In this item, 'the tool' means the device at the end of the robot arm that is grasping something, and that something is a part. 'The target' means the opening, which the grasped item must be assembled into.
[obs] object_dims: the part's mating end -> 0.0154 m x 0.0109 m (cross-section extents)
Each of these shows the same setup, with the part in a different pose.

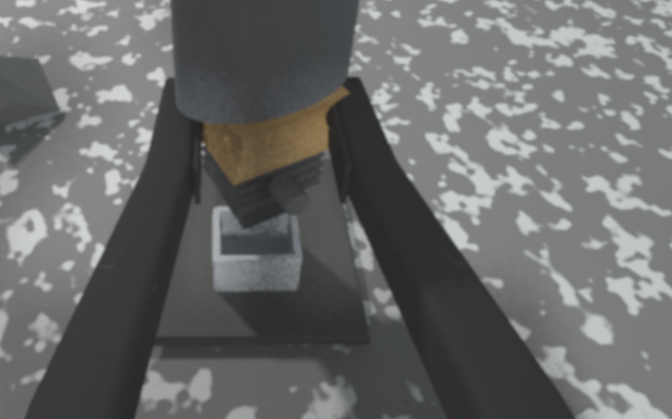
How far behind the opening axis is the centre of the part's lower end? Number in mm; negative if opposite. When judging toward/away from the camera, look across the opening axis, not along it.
4

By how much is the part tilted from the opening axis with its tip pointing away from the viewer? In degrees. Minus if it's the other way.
-2

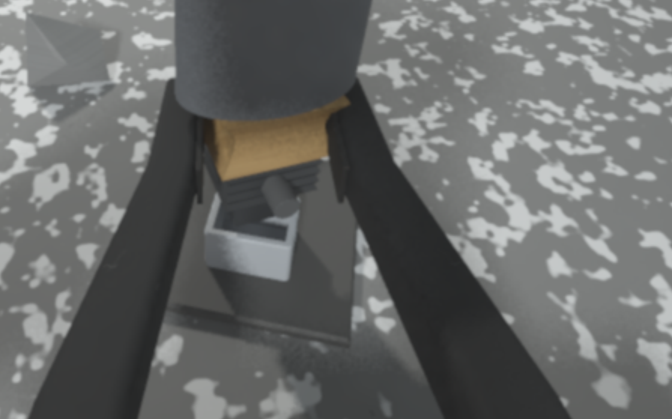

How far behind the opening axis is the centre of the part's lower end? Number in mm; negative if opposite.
2

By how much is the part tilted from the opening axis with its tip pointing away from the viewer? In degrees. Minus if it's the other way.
0

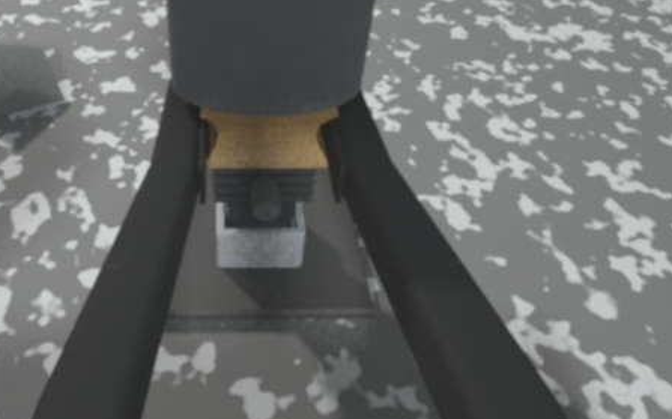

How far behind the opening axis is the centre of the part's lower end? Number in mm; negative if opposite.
0

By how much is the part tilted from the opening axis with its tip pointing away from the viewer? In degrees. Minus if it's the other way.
0

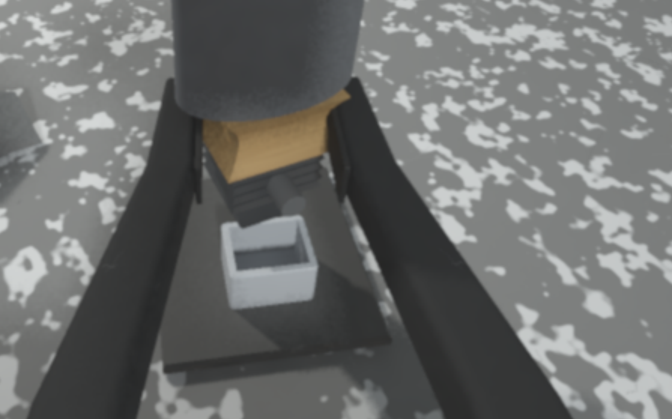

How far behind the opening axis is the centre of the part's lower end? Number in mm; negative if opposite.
6

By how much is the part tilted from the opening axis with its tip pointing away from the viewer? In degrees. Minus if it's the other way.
0

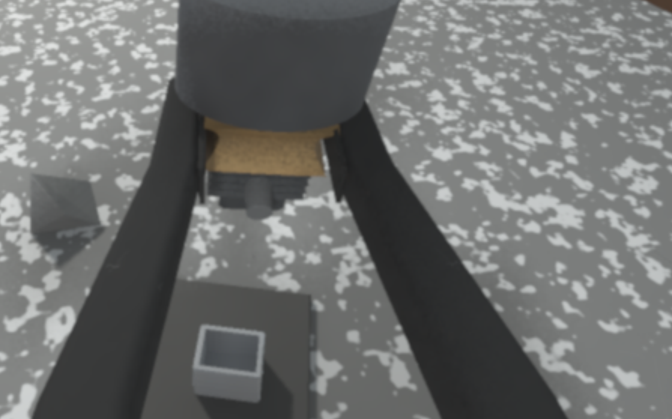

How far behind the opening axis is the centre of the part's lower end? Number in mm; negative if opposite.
-3

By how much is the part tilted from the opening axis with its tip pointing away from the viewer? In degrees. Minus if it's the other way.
14

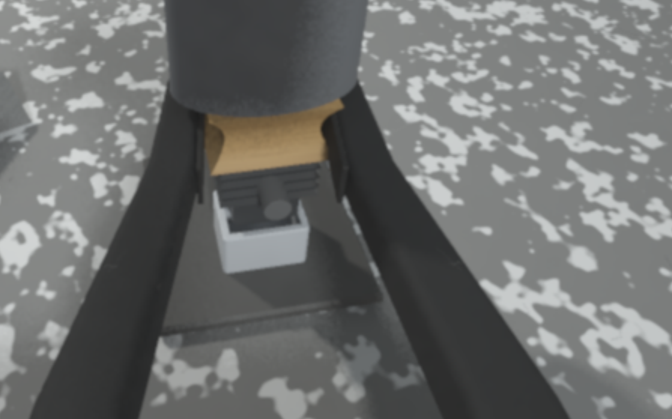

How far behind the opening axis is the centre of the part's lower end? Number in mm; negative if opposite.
0

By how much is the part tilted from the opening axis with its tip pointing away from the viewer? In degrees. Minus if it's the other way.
0

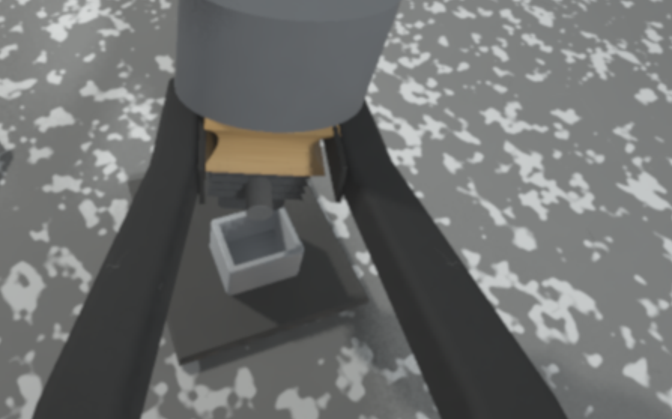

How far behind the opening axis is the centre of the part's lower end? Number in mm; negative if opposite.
2

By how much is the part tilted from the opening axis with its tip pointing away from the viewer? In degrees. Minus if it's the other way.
1
